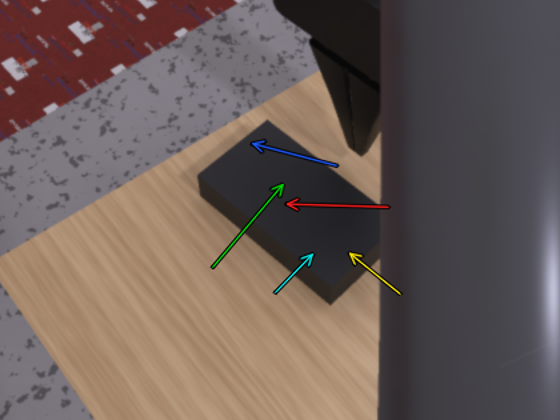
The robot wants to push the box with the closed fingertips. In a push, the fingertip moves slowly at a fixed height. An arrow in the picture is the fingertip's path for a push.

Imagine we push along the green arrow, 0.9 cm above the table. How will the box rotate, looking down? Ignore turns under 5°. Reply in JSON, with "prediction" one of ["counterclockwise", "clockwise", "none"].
{"prediction": "clockwise"}
